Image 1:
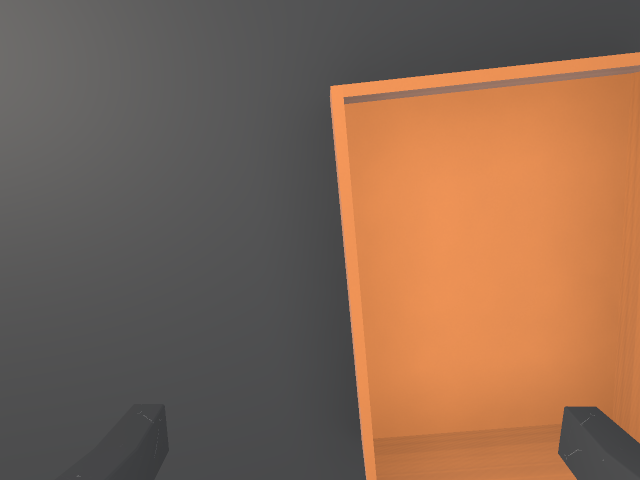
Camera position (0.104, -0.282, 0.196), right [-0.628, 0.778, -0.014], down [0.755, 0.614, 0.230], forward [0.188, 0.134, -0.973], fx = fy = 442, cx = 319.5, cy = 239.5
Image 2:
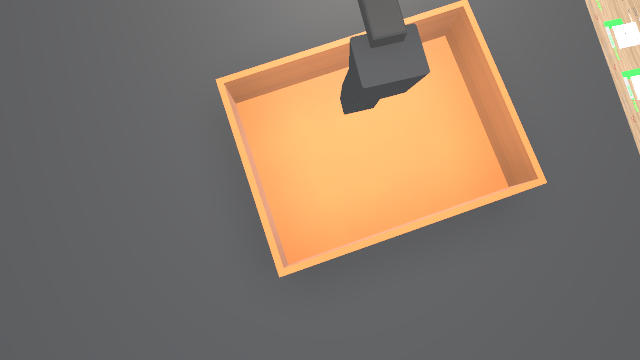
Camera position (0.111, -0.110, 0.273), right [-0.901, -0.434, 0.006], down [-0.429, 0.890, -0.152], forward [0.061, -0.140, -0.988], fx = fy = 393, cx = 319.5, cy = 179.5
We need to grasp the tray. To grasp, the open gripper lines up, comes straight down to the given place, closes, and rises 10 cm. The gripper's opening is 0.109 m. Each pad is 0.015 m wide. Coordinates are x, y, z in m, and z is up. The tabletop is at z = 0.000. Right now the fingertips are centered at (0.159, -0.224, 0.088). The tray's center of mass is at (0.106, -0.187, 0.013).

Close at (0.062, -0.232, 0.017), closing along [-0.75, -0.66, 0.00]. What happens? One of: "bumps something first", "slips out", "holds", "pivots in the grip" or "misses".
holds
